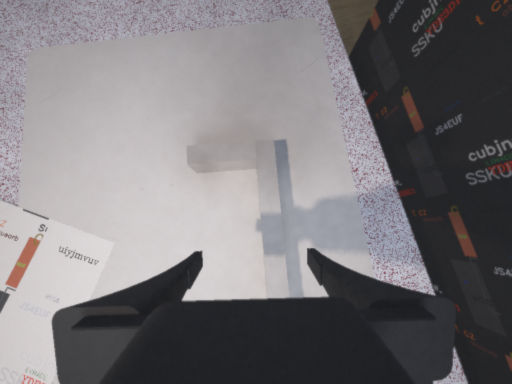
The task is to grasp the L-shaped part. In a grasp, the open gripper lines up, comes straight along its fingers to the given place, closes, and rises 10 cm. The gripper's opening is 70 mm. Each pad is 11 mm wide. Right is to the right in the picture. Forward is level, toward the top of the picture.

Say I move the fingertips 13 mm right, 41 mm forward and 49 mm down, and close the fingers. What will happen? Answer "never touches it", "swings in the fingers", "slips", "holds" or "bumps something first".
never touches it

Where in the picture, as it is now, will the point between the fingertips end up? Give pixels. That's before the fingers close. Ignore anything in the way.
(269, 205)
